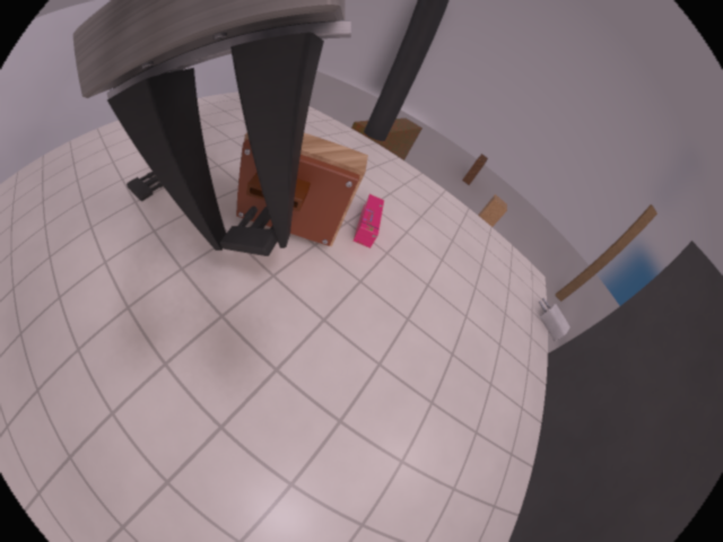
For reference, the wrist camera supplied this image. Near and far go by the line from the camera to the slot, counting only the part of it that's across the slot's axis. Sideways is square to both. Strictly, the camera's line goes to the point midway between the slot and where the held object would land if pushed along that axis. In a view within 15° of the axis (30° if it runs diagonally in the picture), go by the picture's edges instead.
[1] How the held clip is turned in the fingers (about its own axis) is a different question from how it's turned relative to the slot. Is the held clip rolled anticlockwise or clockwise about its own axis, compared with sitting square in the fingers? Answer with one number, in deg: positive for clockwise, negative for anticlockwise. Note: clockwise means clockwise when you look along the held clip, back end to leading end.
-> -10
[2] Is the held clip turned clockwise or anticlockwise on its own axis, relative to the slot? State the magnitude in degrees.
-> anticlockwise, 29°
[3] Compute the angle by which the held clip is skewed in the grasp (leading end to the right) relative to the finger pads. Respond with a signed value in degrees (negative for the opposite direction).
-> 18
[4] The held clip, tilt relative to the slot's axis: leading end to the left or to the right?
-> right
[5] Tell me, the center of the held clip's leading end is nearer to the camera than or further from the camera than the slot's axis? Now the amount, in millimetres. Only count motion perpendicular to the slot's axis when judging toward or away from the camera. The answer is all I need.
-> further, 0.9 mm
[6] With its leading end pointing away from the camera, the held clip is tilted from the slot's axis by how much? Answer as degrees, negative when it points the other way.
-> -14
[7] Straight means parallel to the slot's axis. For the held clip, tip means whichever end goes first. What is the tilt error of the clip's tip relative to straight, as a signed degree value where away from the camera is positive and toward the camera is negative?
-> -14°
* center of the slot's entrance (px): [273, 197]
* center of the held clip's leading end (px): [270, 208]
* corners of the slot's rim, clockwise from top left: [250, 187], [298, 202], [296, 208], [249, 193]
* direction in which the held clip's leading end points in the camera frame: [0.29, -0.80, 0.53]
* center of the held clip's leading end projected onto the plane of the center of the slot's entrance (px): [275, 200]
